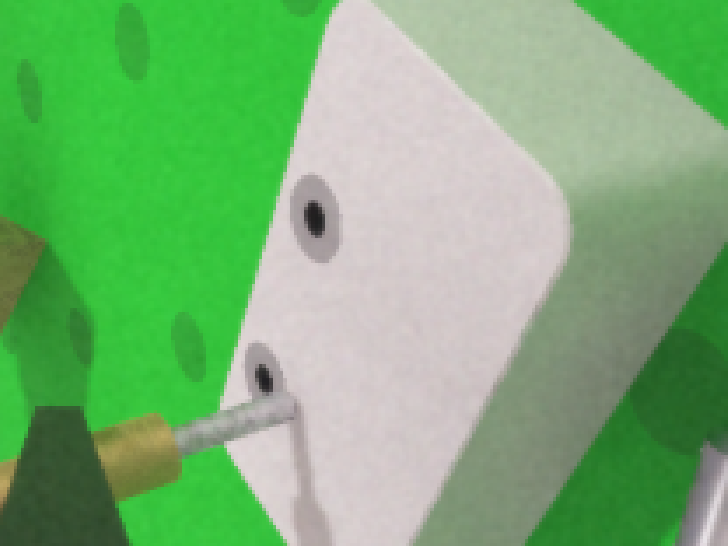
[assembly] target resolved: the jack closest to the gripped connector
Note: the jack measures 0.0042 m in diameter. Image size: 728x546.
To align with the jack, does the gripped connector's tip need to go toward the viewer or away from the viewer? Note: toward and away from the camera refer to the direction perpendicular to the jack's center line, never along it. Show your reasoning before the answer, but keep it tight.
Leading end at [291, 403], jack at [264, 379]
Gap along the axis ≈ 0.3 mm
Pushed straight in, it lands at [293, 402]
Its miss has a component of 21.1 px toward the viewer
Scale that way ≈ 3.82 px/mm
Offset = 21.1 / 3.82 = 5.5 mm
So: Away
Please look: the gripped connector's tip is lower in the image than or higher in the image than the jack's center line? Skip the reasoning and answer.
Lower
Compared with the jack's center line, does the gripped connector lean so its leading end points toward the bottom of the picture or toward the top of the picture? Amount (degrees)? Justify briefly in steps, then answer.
Leading end at [291, 403]
20 mm back along its center line: [150, 451]
If it were straight, that would be at [151, 444]
The difference has a component of 6.8 px toward the bottom of the picture
At about 8.26 px/mm, that's 6.8 / 8.26 = 0.8 mm
Its back end leans asin(0.8 / 20) = 2° that way, so its leading end points toward the top of the picture
So: Up, 2°
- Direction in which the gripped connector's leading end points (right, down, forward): [0.91, -0.30, 0.29]
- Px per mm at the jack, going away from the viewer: 3.7
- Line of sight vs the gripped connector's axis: 64°
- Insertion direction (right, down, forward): [0.90, -0.26, 0.35]
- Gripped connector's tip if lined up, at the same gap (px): [263, 379]
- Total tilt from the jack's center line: 4°
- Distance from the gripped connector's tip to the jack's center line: 6.8 mm
